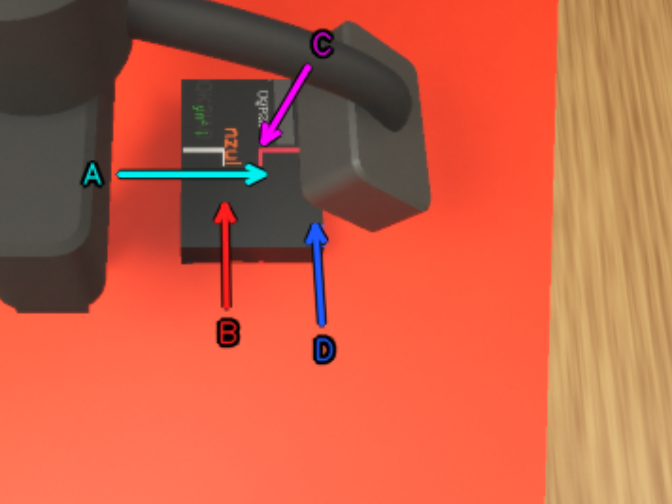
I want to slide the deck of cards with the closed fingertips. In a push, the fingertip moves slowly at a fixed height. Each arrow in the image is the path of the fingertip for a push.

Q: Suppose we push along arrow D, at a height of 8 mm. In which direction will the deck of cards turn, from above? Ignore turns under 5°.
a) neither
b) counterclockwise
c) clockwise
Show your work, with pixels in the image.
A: The push goes from (321, 323) to (315, 226).
In the image, it goes mostly up.
The center of mass is at (248, 169).
The push's line passes right of the center of mass.
Pushing up, right of the center of mass, turns it counterclockwise.
Answer: b
